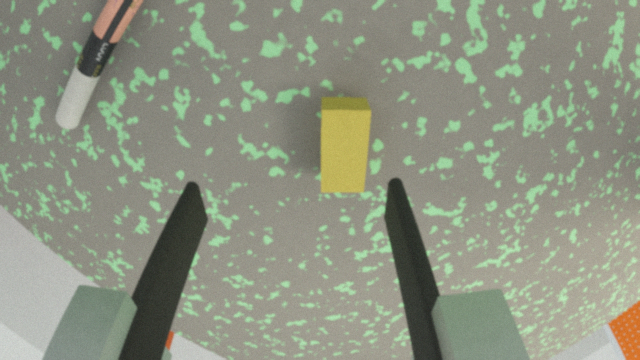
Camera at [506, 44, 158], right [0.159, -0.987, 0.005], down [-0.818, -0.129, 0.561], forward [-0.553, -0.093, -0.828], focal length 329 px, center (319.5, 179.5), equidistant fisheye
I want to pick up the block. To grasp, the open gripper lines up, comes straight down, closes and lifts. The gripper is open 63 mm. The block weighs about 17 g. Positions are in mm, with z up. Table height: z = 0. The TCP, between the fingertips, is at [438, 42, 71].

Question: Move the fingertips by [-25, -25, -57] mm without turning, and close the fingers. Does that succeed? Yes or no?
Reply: Yes

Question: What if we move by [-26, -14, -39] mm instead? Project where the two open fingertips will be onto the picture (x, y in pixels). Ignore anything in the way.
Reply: [255, 199] and [384, 197]

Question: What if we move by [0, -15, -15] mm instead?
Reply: [253, 184] and [416, 181]

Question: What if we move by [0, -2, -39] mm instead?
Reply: [232, 149] and [375, 146]
